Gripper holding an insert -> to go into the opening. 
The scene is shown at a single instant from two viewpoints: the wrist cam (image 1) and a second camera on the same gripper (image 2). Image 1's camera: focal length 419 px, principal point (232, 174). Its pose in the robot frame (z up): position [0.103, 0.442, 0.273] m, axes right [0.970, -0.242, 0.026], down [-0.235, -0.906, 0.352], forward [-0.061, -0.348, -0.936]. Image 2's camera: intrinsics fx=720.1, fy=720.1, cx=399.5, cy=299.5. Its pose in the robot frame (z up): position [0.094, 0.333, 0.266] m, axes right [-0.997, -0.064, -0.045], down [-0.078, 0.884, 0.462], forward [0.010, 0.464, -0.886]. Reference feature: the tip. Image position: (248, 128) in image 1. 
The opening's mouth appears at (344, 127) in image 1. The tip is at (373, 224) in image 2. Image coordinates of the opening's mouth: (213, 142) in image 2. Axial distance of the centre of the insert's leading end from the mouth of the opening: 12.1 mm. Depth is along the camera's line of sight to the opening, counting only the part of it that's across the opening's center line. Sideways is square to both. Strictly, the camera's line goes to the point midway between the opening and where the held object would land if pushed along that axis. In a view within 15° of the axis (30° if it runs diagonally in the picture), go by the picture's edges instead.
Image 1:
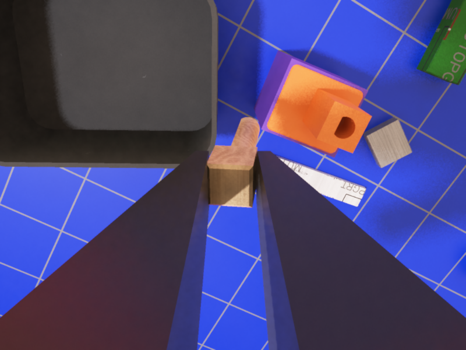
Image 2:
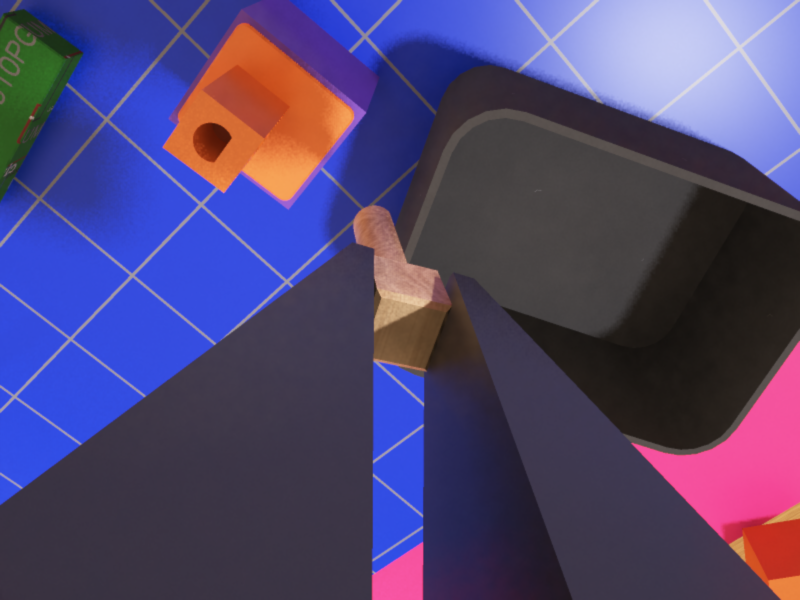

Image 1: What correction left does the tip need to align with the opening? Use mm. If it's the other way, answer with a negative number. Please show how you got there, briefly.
Tip at (248, 128), opening at (344, 127)
Gap along the axis ≈ 12.1 mm
Pushed straight in, it lands at (246, 121)
Its miss has a component of 98.0 px left
Scale that way ≈ 2.25 px/mm
Offset = 98.0 / 2.25 = 43.6 mm
Answer: -43.6

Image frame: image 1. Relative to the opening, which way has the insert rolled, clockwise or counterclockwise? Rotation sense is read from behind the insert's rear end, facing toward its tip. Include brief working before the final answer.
Across its tip, its midline runs from (238, 128) to (257, 128)
Matched to the opening, that would run from (239, 124) to (256, 132)
So it's rolled about 22° counterclockwise
Answer: counterclockwise

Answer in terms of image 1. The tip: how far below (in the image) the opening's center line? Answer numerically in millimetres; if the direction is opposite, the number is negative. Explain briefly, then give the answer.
Tip at (248, 128), opening at (344, 127)
Gap along the axis ≈ 12.1 mm
Pushed straight in, it lands at (246, 121)
Its miss has a component of 6.8 px toward the top of the picture
Scale that way ≈ 2.22 px/mm
Offset = 6.8 / 2.22 = 3.1 mm
Answer: -3.1

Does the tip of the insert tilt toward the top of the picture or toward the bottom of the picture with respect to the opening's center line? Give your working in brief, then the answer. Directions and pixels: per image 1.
Tip at (248, 128)
50 mm back along its center line: (231, 180)
If it were straight, that would be at (257, 169)
The difference has a component of 11.2 px toward the bottom of the picture
At about 3.09 px/mm, that's 11.2 / 3.09 = 3.6 mm
Its rear end leans asin(3.6 / 50) = 4° that way, so its tip points toward the top of the picture
Answer: up

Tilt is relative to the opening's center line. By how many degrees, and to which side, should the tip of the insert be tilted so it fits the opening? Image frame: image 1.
9° to the left

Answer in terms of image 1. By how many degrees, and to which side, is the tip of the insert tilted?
9° to the right

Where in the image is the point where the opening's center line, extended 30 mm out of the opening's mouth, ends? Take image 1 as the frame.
(365, 147)

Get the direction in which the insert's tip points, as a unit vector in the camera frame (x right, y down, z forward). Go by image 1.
[0.13, -0.42, 0.90]

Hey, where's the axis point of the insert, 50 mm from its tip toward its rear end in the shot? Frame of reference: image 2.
(400, 321)

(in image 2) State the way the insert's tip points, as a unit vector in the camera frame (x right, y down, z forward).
[-0.13, -0.44, 0.89]

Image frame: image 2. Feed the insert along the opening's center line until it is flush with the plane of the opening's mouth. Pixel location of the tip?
(377, 207)
